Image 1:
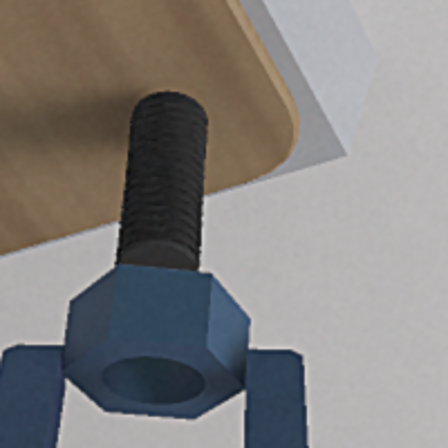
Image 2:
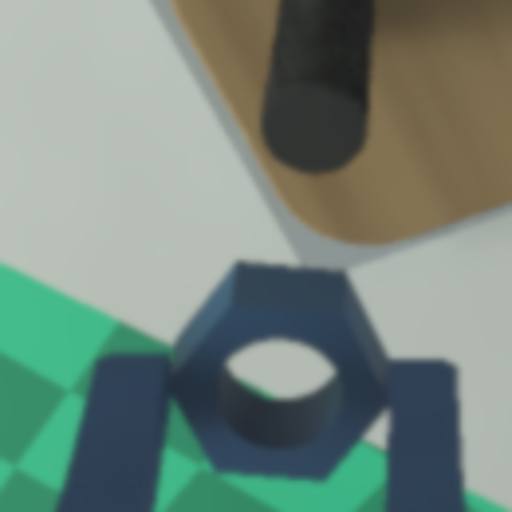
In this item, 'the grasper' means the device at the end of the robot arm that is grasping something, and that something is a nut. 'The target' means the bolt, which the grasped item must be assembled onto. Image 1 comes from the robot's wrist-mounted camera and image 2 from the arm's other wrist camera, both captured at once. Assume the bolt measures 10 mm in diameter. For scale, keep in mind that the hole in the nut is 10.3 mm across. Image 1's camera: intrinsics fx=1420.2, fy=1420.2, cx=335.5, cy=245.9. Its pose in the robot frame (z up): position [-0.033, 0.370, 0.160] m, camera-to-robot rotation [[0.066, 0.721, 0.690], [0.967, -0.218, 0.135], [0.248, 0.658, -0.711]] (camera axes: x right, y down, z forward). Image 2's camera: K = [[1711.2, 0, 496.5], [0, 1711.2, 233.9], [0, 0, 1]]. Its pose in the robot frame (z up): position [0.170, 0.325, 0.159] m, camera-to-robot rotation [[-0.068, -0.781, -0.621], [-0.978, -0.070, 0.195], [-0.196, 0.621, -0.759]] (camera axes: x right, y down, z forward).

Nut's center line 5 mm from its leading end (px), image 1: (156, 350)
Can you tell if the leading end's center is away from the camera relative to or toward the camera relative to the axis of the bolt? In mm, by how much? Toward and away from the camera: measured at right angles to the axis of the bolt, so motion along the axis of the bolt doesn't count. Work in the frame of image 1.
Toward, 13 mm
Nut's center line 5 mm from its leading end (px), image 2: (280, 374)
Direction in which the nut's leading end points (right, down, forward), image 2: [-0.07, -0.42, 0.91]
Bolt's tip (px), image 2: (313, 131)
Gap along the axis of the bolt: 16 mm
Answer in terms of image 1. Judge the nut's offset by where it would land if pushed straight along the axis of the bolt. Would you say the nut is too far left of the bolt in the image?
No
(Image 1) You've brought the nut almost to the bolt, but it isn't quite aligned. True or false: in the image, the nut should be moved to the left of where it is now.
True
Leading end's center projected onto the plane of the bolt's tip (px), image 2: (295, 244)
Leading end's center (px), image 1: (161, 307)
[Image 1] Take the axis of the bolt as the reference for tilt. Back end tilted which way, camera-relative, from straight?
Away from the camera.
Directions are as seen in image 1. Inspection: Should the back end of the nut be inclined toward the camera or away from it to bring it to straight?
The back end should be inclined 9° toward the camera.
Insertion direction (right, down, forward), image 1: [-0.02, -0.74, 0.67]
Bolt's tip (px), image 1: (157, 270)
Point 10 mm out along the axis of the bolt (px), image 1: (151, 337)
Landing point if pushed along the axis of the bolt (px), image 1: (169, 196)
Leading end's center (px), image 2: (283, 346)
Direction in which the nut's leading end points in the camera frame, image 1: [0.02, -0.84, 0.54]
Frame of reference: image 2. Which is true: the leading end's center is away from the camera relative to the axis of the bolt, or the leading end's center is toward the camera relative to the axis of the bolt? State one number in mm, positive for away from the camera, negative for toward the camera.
13
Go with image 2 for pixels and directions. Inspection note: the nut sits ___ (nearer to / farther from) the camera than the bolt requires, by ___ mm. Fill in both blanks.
Farther from, 13 mm
